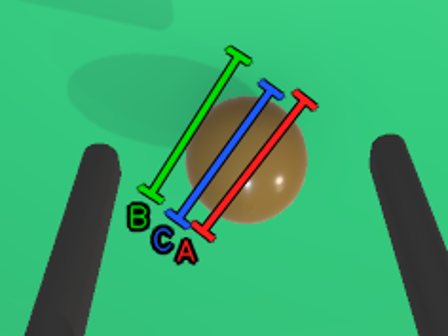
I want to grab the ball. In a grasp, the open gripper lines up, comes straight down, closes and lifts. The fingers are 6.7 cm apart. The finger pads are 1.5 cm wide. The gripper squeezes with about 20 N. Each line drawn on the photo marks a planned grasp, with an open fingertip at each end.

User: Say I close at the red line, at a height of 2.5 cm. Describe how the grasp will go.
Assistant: It's held firmly, and lifts cleanly.
